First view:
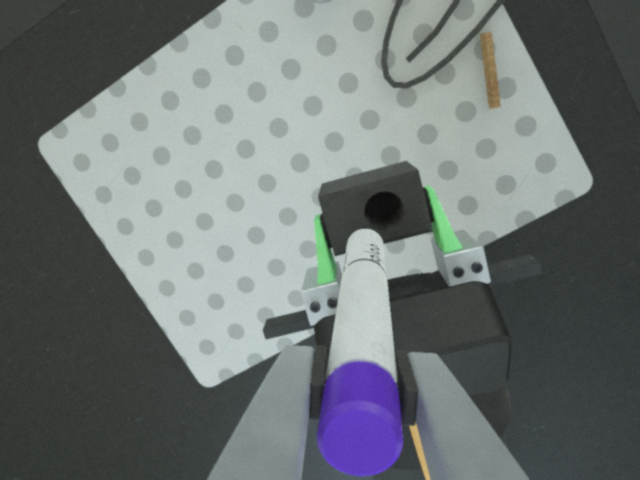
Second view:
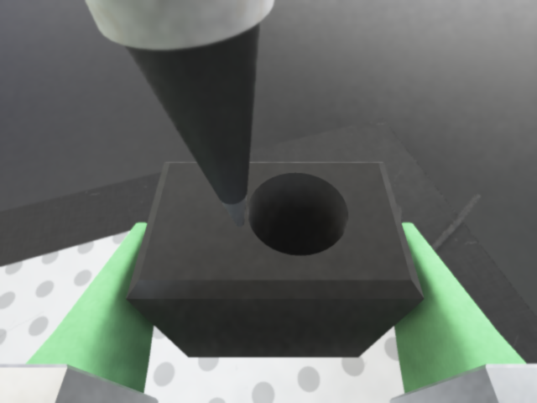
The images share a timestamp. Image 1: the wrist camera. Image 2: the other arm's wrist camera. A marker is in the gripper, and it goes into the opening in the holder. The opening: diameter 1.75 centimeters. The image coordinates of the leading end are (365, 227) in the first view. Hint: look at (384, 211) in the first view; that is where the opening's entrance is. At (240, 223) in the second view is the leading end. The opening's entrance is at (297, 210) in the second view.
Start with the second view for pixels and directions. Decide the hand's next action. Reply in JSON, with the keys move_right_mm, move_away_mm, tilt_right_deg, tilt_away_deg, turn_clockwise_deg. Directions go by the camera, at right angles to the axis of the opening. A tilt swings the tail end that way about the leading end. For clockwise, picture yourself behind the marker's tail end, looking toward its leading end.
{"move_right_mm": 9.6, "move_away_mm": 4.2, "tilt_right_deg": 3, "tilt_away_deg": 0, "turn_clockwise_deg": 0}
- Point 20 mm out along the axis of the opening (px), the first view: (388, 220)
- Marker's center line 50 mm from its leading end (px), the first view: (364, 260)
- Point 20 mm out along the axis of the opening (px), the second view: (308, 117)
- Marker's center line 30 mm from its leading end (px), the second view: (192, 28)
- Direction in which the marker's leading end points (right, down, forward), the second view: [0.05, 0.60, 0.80]
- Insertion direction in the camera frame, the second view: [0.00, 0.60, 0.80]
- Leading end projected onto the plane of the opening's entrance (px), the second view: (241, 231)
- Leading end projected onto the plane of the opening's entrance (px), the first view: (365, 226)
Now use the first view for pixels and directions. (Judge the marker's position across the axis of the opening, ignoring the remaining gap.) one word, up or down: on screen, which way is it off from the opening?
down
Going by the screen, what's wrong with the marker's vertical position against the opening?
It's low
